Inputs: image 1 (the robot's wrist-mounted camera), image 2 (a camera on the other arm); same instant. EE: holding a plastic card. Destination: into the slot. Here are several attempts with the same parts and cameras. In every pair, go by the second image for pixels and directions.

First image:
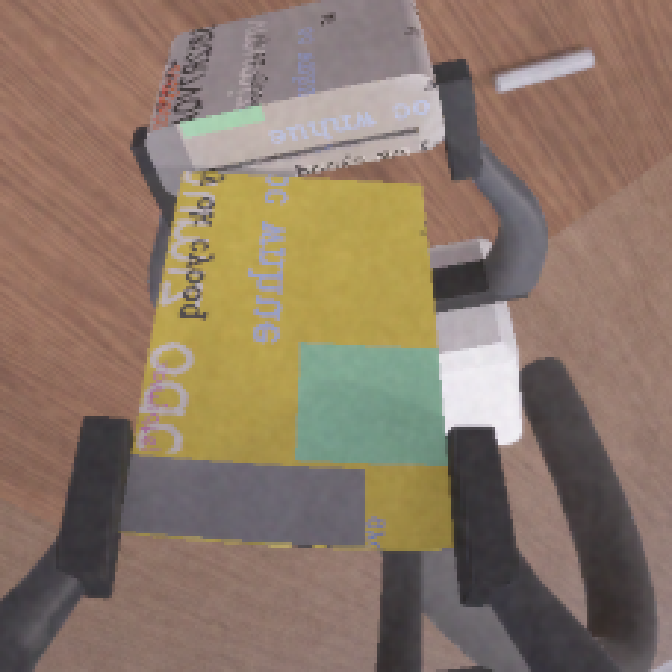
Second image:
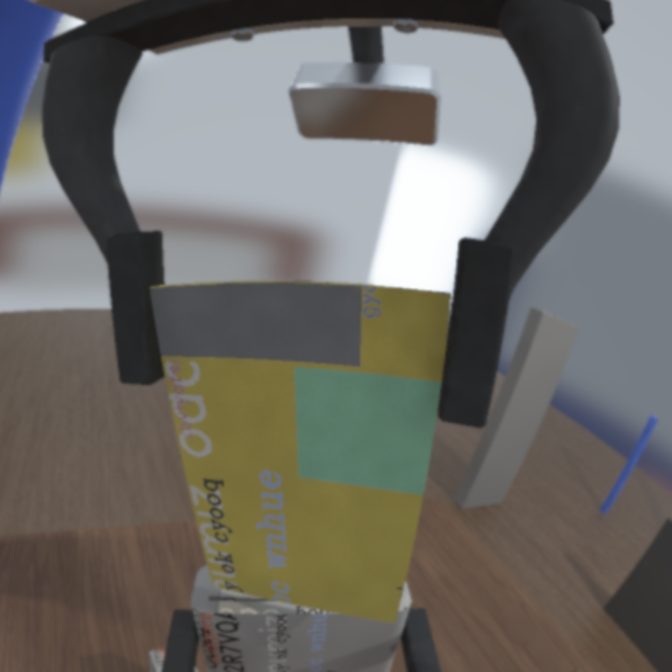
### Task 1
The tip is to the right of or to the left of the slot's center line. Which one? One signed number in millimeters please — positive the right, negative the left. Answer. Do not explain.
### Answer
0
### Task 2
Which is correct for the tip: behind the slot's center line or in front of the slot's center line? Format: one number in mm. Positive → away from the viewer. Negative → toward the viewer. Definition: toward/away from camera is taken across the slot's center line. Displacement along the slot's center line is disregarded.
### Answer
-5
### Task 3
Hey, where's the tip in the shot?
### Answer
(300, 605)

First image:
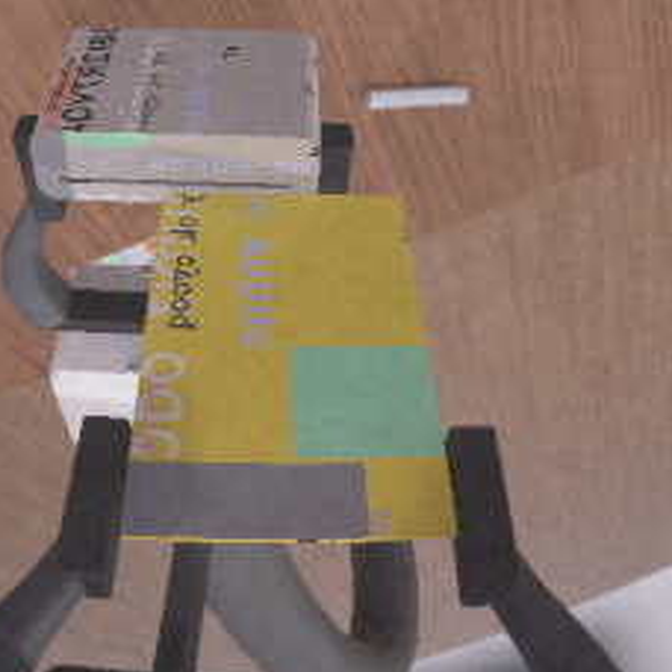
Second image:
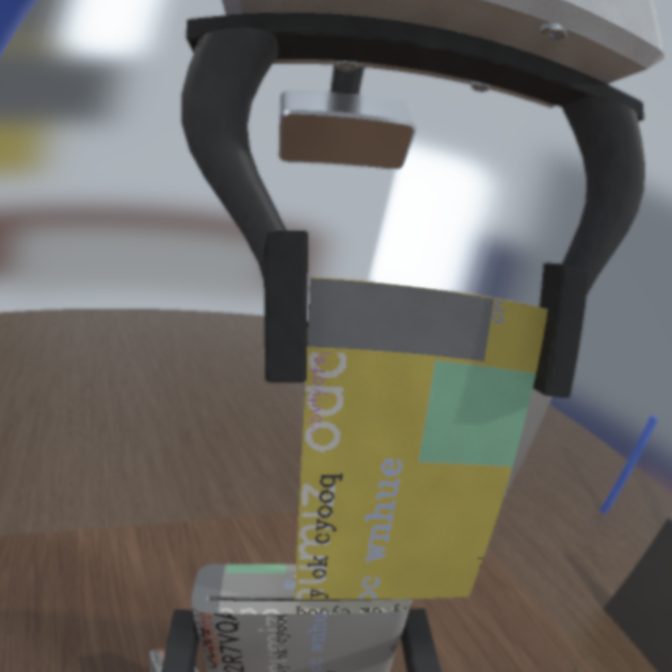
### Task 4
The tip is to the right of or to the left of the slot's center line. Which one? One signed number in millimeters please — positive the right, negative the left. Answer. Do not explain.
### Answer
+25
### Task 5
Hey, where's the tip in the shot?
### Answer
(385, 598)

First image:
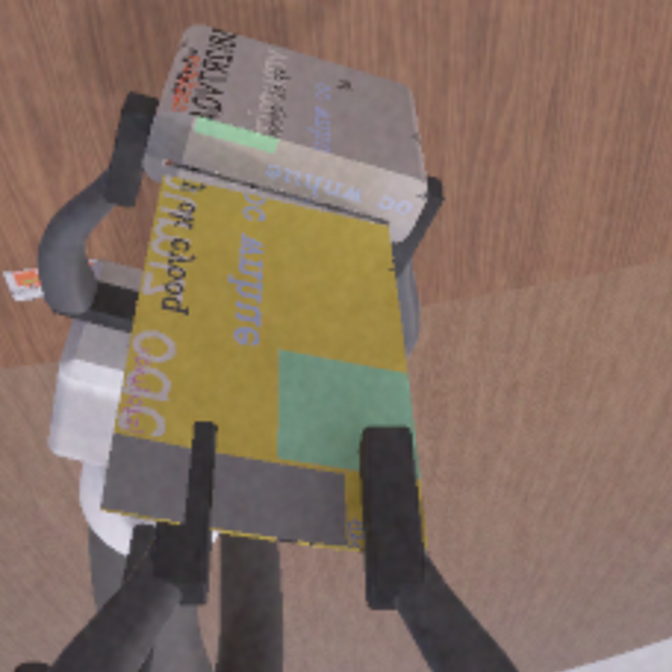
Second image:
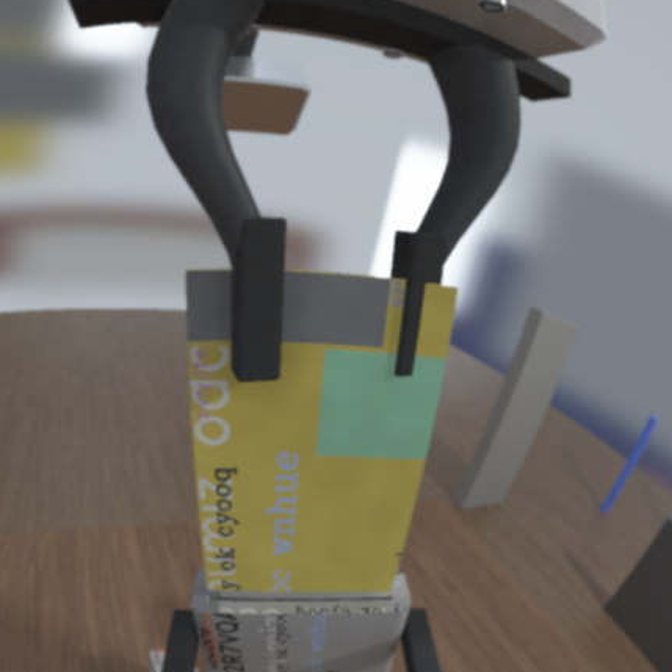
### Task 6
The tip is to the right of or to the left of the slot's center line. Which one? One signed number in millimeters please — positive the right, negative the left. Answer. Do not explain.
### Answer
0
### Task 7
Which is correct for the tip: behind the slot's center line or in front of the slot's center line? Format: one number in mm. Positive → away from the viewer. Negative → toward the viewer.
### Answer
0
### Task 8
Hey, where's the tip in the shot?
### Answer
(300, 591)

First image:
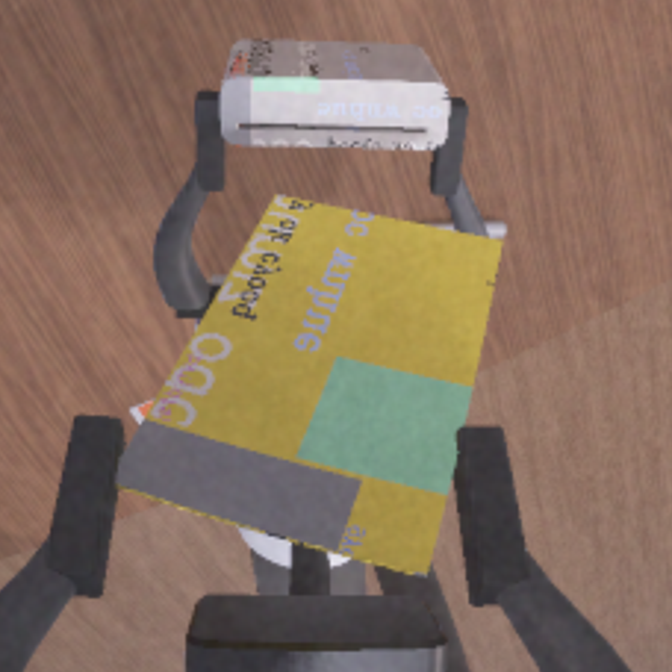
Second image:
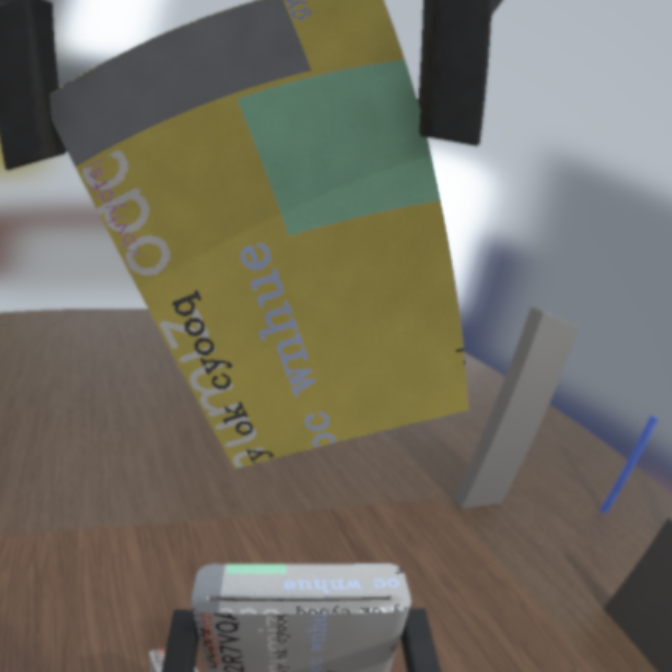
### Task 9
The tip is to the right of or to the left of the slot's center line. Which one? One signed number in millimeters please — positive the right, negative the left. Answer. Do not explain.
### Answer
+10
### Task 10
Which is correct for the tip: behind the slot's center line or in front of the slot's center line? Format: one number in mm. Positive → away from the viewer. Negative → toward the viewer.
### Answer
-1
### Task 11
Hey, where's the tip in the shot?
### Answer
(350, 438)

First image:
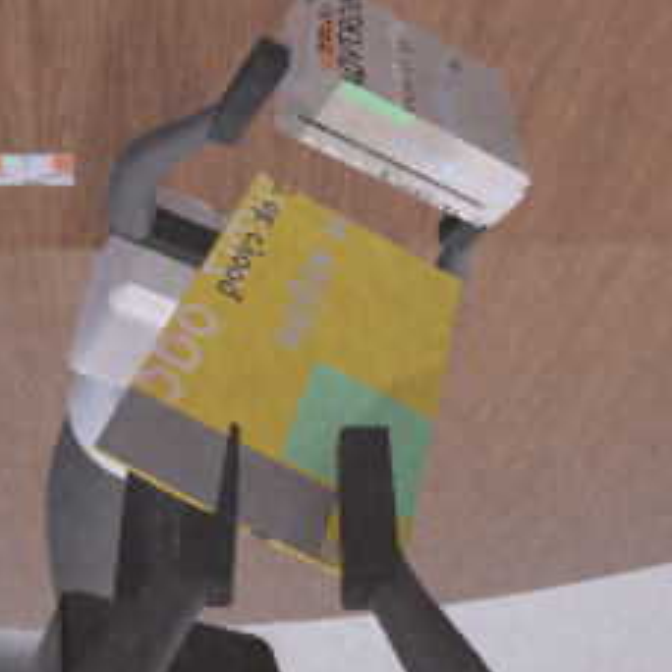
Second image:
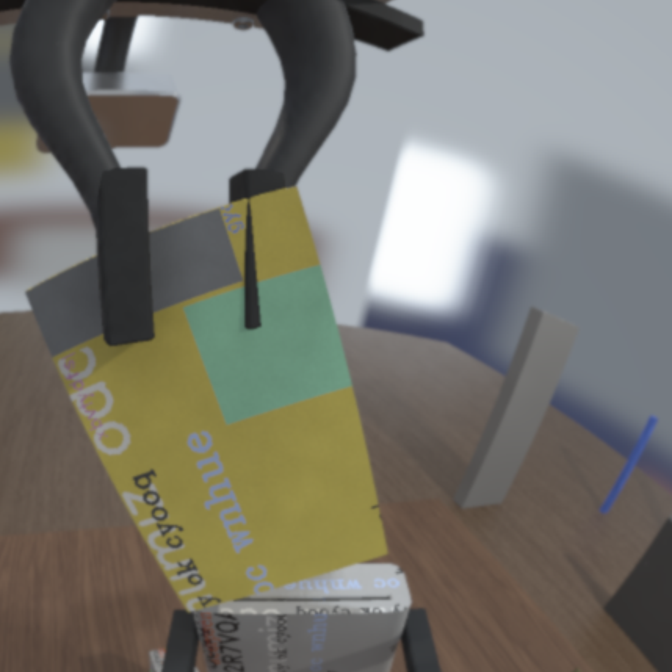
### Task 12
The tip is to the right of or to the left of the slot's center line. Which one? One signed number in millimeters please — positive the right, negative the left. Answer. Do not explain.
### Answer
-4
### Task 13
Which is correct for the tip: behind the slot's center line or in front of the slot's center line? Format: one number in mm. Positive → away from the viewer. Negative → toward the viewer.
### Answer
-9
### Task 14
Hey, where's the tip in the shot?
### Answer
(286, 584)

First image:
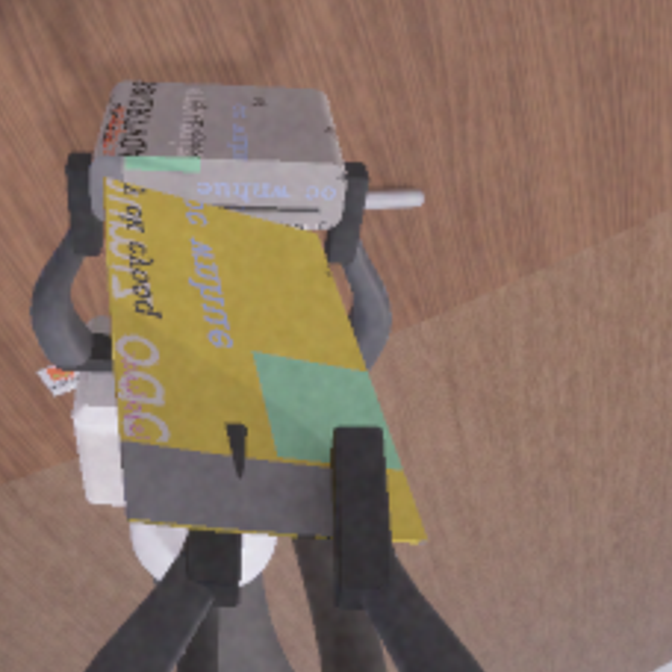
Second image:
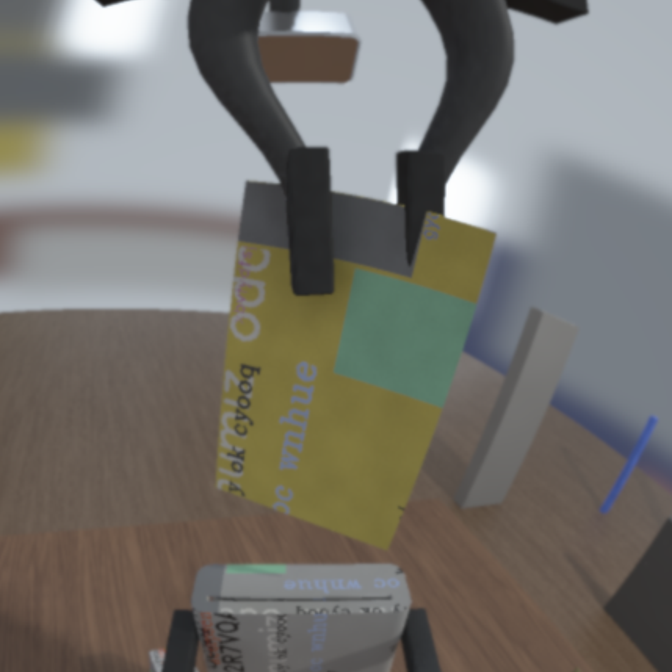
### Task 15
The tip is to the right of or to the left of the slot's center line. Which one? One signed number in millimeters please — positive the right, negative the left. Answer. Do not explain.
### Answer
-1
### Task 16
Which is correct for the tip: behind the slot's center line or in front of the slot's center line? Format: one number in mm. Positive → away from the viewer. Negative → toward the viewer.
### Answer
+13
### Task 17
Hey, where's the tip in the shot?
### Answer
(298, 517)
